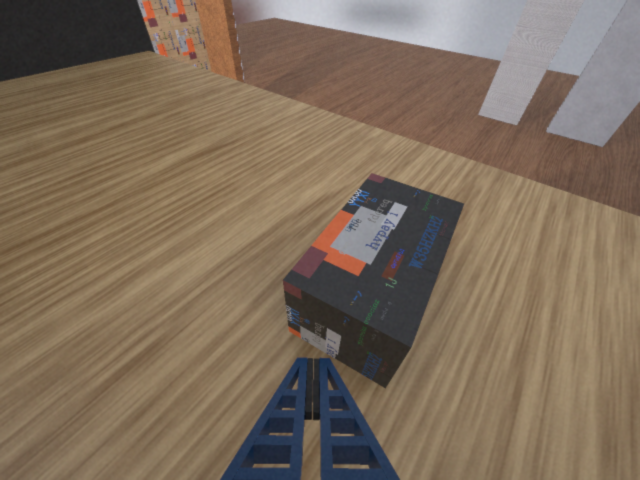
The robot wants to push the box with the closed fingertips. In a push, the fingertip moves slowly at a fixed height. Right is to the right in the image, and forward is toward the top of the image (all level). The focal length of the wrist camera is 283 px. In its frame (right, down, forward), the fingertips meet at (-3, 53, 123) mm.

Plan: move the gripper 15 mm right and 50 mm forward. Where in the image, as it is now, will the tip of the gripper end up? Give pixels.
(341, 271)

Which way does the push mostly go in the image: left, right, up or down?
up

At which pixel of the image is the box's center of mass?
(377, 266)

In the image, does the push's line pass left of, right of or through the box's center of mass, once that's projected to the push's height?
Left of it

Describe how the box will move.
It slides, and turns clockwise by about 5° (seen from above).
